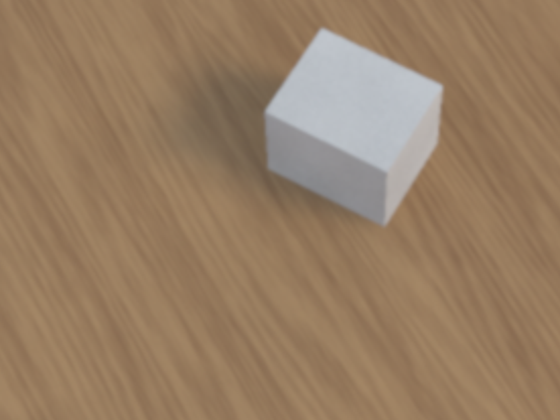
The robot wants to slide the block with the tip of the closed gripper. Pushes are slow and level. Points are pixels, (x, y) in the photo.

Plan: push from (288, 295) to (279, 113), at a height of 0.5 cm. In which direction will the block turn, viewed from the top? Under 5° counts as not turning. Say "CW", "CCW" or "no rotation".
CW
